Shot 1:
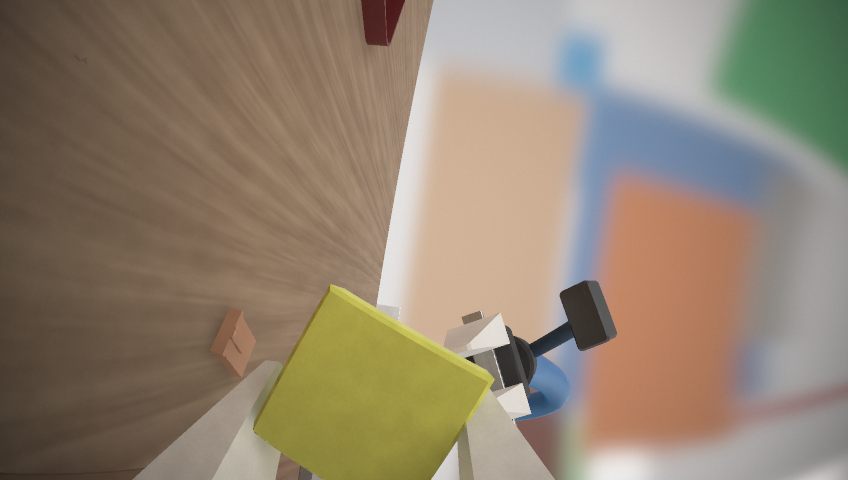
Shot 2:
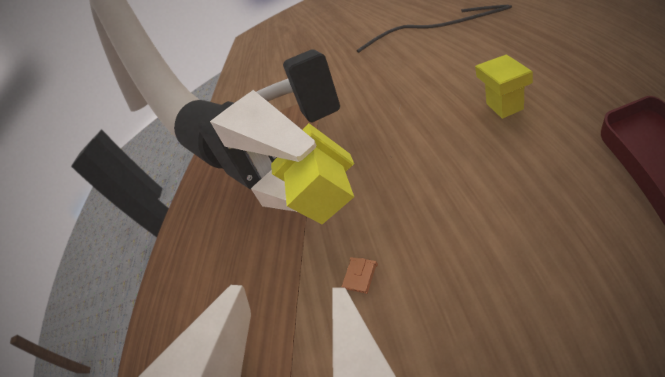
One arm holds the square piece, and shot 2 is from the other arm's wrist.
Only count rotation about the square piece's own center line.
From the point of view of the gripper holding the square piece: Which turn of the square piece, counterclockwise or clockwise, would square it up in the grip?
Counterclockwise
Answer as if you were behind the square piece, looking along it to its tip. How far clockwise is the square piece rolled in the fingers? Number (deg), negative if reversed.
30
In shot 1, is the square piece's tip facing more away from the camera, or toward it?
Away
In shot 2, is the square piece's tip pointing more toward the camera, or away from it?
Toward
